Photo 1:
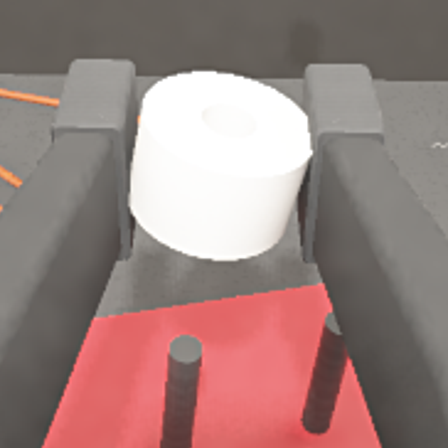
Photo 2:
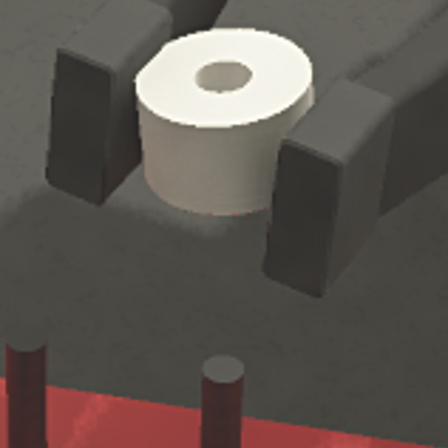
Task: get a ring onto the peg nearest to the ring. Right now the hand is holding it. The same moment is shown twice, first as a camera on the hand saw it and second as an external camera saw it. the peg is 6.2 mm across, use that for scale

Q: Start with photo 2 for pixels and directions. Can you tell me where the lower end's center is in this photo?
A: [231, 165]
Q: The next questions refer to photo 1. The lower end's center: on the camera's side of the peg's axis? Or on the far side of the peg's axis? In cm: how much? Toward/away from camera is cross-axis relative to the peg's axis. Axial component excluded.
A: Camera's side, 0.21 cm
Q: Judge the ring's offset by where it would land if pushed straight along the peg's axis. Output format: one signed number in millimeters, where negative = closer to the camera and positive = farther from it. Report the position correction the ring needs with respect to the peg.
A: 2.1
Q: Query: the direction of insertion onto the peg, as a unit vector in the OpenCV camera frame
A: [-0.09, 0.83, 0.55]
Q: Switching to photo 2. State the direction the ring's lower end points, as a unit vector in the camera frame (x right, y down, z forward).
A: [0.10, 0.82, 0.57]
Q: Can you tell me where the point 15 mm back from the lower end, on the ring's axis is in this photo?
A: [223, 77]
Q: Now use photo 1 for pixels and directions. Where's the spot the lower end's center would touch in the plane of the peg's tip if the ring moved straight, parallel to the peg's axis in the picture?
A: [190, 358]
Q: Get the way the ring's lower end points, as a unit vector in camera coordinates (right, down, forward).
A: [-0.21, 0.82, 0.54]
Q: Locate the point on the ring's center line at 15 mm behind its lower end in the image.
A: [229, 121]
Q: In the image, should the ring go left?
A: Yes
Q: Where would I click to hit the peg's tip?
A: [185, 348]
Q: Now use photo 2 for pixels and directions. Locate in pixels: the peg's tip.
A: [223, 368]
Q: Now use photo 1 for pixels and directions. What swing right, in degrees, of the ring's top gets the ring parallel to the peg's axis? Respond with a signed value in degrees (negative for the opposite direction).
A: -6.5
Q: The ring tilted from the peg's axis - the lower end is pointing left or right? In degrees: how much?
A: Left, 6.5 degrees
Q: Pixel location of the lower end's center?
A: [208, 201]
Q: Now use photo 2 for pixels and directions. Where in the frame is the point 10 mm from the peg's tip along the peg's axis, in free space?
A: [225, 317]
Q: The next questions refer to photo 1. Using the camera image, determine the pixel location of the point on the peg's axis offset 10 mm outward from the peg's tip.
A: [189, 309]
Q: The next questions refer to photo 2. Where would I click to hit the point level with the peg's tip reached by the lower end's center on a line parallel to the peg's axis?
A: [224, 358]
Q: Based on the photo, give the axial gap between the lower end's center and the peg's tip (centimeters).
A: 3.62 cm
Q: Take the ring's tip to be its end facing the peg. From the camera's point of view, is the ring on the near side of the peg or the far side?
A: The far side.
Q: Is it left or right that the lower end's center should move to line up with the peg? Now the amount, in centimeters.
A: Left, 0.01 cm
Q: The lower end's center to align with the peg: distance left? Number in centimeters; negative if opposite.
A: 0.01
